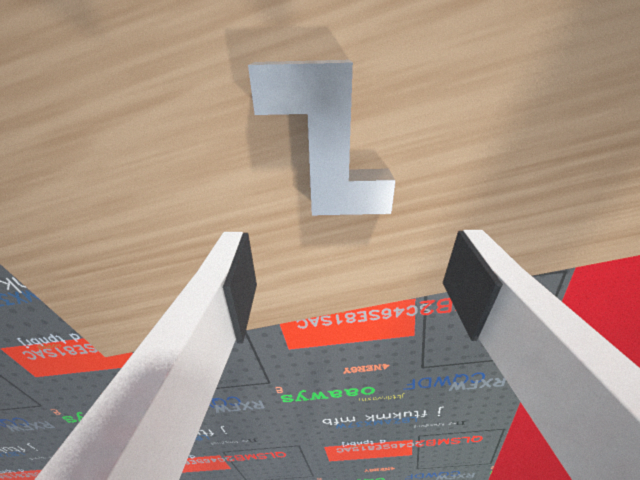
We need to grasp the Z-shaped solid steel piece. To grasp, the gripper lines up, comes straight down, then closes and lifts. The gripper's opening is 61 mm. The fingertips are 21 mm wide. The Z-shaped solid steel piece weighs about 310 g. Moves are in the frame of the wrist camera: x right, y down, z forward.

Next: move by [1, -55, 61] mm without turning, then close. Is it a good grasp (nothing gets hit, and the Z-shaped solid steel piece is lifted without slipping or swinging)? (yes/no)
yes

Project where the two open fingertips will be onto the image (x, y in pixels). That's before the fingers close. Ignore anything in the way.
[282, 143] and [401, 142]

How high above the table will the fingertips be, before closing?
7 mm

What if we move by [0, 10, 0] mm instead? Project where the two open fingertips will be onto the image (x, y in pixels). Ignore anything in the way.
[253, 290] and [449, 288]

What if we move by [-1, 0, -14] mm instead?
[237, 262] and [466, 260]

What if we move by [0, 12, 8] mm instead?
[258, 292] and [438, 290]

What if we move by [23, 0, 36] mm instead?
[326, 254] and [467, 252]

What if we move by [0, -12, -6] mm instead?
[248, 218] and [458, 216]

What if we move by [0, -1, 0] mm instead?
[253, 256] and [449, 254]

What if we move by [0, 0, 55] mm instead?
[277, 252] and [401, 251]

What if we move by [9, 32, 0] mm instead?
[283, 363] and [479, 361]
